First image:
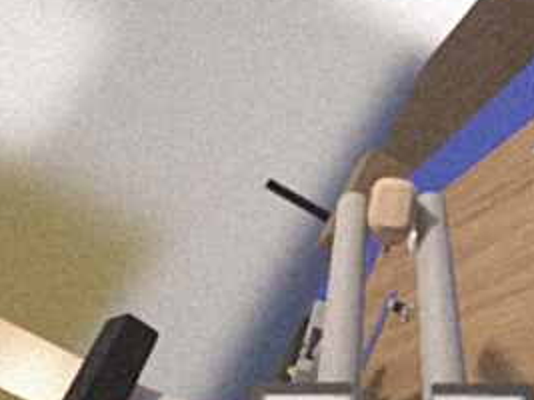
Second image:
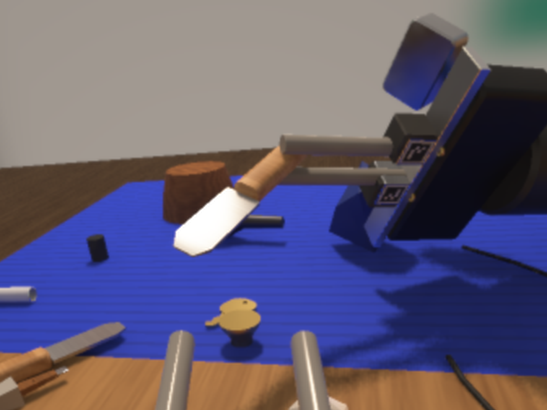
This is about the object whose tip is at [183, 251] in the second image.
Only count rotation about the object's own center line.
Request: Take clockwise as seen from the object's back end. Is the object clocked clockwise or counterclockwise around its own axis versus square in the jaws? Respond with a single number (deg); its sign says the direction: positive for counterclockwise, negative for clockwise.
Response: -8
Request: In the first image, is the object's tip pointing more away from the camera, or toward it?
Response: away
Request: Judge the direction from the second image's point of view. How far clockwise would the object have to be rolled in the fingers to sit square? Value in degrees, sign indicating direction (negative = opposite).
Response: +8
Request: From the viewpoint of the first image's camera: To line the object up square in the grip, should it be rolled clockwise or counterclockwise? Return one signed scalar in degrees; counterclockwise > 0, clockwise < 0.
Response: +8
